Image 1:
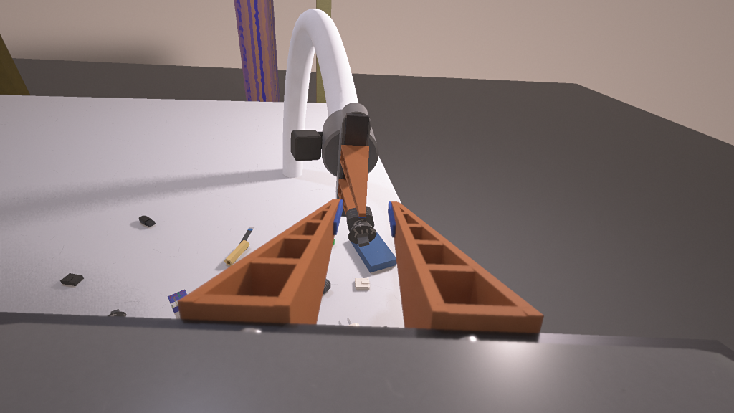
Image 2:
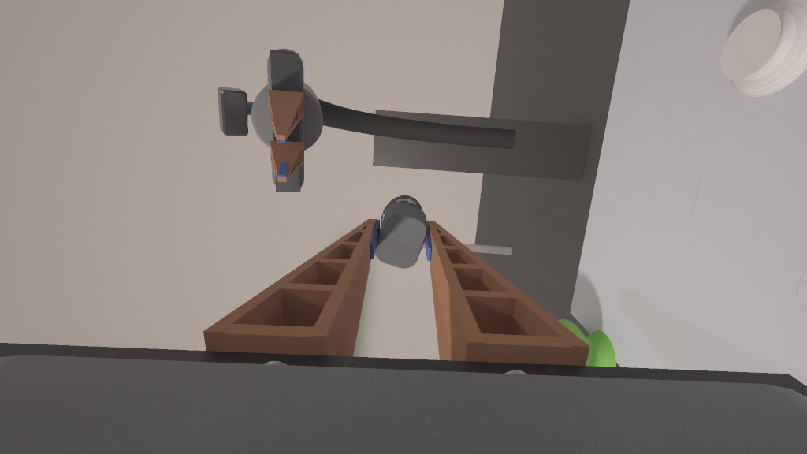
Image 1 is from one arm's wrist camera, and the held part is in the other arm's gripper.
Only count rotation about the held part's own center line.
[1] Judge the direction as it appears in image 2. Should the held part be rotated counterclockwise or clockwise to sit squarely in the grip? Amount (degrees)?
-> Counterclockwise, 16.8°

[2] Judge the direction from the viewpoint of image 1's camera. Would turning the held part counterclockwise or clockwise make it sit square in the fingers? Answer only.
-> Clockwise

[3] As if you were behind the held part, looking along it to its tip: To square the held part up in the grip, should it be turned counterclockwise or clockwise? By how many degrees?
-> Counterclockwise, 16.8°

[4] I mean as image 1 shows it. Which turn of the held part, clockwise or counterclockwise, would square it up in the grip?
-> Clockwise
